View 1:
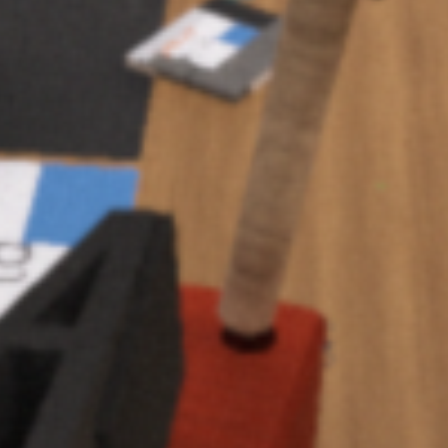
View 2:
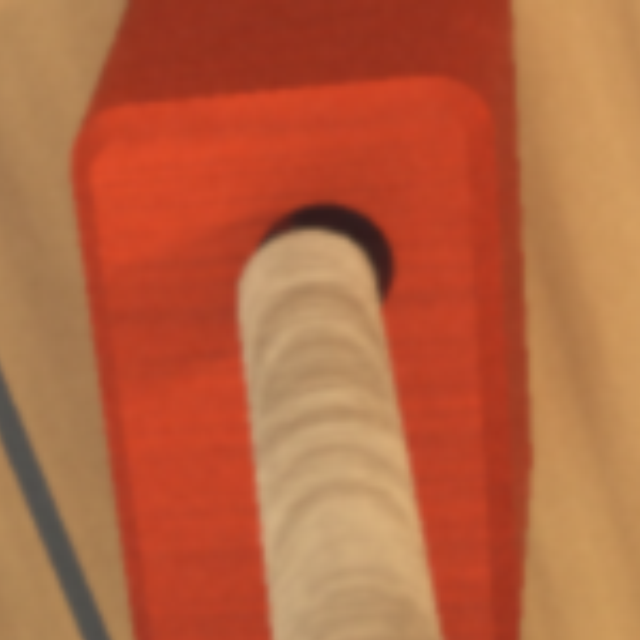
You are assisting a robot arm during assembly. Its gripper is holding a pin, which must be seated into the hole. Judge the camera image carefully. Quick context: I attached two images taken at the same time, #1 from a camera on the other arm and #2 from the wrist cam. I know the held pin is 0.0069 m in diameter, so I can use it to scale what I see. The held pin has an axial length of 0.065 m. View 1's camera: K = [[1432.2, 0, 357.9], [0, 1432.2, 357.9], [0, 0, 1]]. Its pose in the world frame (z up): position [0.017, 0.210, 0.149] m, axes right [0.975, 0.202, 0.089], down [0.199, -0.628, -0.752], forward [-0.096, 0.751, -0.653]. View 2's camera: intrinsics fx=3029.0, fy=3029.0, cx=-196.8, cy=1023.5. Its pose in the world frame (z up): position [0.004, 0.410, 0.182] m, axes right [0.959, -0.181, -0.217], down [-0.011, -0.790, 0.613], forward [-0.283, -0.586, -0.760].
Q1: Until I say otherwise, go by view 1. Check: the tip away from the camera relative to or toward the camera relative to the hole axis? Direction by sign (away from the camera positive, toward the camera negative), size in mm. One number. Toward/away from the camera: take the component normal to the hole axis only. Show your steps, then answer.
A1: View 1: tip at (245, 316), hole at (249, 335)
View 2: tip at (305, 289), hole at (324, 269)
Let g be the gap along the axis, d the offset away from view 1's camera, and s the offset to the right in view 1
s ≈ -0.6 mm
In view 1 it looks 2.3 mm out along the axis: 0.76 g + 0.65 d = 2.3
In view 2 it looks 1.1 mm out along the axis: 0.42 g - 0.8 d - 0.43 s = 1.1
Solving: g = 2.7 mm, d = 0.4 mm
=> 0.4
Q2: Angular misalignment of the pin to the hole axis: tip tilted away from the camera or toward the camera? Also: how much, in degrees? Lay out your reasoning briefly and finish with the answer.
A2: If it were straight, the pin would be seen about 51° from end-on
It's seen about 47° from end-on
Its rear end leans 51 - 47 = 4° toward the camera, so its tip points away from the camera
=> 4 degrees away
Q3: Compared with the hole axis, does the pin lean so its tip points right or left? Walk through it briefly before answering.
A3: Tip at (245, 316)
30 mm back along its center line: (292, 122)
If it were straight, that would be at (255, 107)
The difference has a component of 37.9 px right
At about 9.11 px/mm, that's 37.9 / 9.11 = 4.2 mm
Its rear end leans asin(4.2 / 30) = 8° that way, so its tip points left
=> left
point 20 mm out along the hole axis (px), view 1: (255, 204)
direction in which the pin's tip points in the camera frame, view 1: [-0.23, 0.69, 0.69]
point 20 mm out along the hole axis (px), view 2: (287, 450)
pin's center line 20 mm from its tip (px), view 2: (333, 482)
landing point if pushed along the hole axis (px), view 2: (310, 266)
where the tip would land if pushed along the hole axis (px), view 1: (244, 333)
